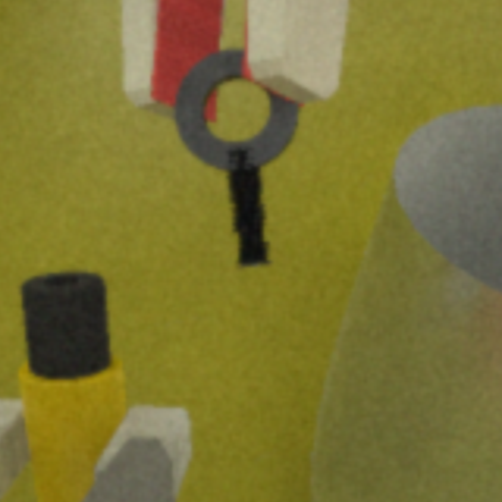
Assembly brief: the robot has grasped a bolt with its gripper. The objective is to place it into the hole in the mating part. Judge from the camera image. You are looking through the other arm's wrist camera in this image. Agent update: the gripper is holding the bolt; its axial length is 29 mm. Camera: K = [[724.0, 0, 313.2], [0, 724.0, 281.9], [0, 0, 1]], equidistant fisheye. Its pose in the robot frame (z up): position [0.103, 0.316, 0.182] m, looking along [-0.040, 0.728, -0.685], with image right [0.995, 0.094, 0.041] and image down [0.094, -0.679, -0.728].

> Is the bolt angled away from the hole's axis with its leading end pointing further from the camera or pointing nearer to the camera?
Nearer

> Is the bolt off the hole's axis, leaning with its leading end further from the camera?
No

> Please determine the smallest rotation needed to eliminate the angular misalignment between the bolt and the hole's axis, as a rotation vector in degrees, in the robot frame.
[10, 7, -3]

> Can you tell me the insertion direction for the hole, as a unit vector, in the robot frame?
[0.08, -0.49, -0.87]

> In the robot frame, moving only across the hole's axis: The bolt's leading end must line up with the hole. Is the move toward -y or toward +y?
-y

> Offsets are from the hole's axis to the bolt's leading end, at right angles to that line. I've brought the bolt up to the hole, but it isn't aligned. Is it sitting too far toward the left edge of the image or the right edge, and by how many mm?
The right edge, 25 mm

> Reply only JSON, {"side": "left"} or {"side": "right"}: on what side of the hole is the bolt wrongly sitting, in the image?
{"side": "right"}

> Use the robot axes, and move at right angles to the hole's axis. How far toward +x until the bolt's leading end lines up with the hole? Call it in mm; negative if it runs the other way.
-25

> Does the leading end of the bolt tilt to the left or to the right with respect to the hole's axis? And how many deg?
4.4 deg right

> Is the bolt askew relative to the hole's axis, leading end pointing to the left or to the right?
Right

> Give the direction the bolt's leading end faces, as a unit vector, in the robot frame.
[0.21, -0.63, -0.75]

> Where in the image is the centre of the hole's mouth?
(62, 280)

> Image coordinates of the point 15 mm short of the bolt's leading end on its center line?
(241, 152)

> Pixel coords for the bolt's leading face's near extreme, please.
(256, 265)

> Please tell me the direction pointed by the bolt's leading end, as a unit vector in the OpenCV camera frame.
[0.12, 0.99, 0.04]

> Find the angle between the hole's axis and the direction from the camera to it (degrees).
77.3

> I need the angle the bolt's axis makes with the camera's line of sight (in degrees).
89.3

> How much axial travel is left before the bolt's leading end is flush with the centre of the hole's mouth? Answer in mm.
1 mm

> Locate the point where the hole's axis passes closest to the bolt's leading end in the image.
(62, 271)

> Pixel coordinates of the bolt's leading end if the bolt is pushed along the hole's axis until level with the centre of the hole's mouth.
(254, 274)
